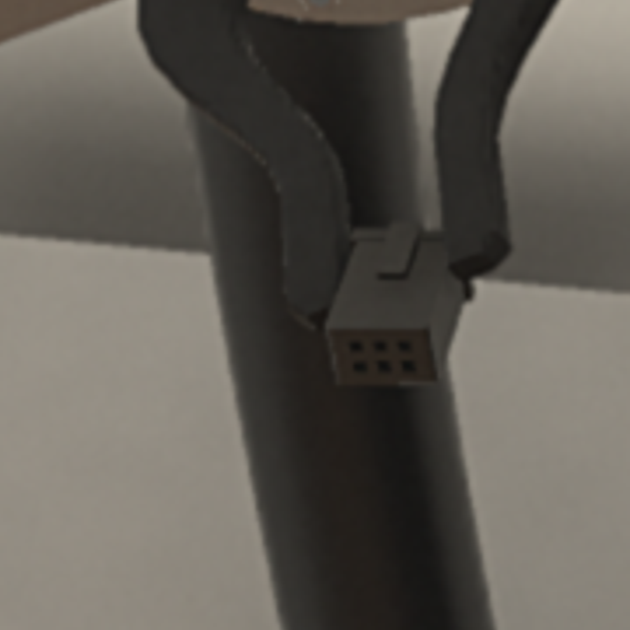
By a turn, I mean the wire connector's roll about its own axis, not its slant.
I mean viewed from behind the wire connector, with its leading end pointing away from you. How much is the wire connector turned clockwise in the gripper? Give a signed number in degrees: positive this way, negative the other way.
-18.8

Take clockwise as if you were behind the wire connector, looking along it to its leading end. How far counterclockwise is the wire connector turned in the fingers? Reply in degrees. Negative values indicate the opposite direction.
18.8

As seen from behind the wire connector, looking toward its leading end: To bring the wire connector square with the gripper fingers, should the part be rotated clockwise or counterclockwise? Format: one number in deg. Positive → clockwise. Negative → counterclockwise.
18.8

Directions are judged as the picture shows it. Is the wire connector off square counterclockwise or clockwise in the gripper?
clockwise
